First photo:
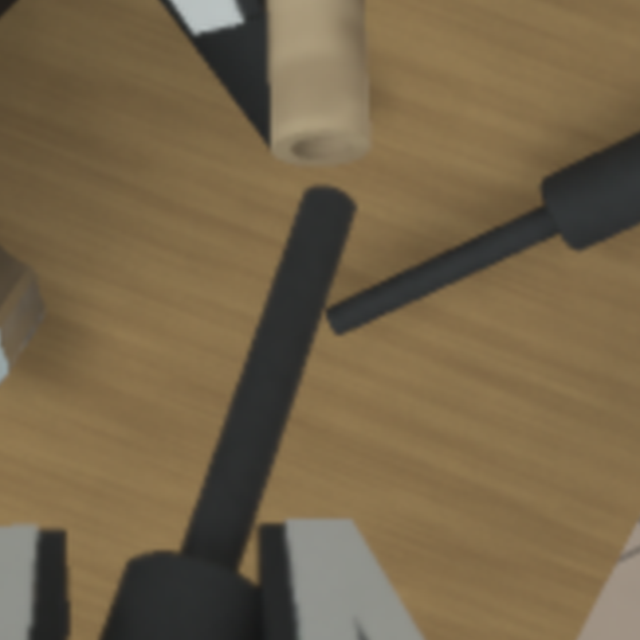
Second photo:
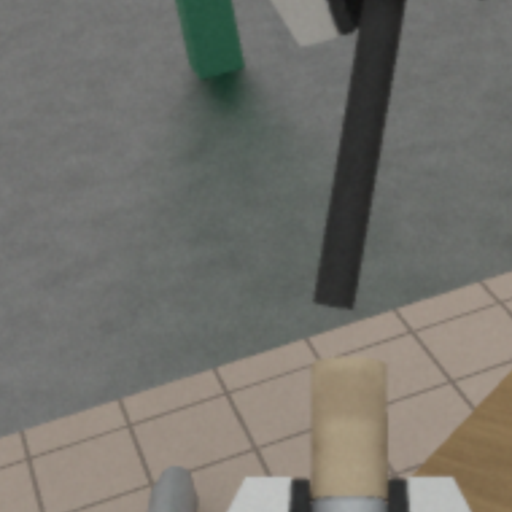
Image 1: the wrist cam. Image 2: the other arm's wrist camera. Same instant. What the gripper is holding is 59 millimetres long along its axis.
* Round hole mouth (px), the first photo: [321, 148]
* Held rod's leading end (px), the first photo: [329, 202]
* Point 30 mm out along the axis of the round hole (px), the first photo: [334, 519]
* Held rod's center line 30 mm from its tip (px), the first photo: [215, 540]
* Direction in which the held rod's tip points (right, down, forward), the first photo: [0.31, -0.81, 0.49]
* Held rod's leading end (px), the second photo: [333, 305]
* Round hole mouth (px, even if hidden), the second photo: [349, 365]
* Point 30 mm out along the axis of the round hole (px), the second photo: [349, 100]
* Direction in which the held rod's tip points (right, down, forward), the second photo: [-0.17, 0.98, 0.08]
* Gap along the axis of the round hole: 5.8 mm
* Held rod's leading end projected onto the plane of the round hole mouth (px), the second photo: [333, 359]
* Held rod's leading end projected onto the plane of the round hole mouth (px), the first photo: [327, 133]
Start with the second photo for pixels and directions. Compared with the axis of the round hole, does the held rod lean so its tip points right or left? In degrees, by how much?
Left, 9°
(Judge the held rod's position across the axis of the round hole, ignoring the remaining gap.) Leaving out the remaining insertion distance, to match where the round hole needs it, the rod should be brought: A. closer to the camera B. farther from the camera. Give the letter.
B
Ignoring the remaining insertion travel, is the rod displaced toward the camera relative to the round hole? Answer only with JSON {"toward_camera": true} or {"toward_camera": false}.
{"toward_camera": true}
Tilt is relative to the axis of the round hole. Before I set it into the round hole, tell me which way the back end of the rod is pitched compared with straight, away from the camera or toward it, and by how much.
Toward the camera by 21°
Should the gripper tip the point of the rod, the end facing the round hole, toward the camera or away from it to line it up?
Toward the camera
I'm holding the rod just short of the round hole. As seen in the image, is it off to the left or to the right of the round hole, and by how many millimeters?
To the left, 1.7 mm
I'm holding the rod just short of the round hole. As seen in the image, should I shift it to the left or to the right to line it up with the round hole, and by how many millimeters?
To the right, 1.7 mm
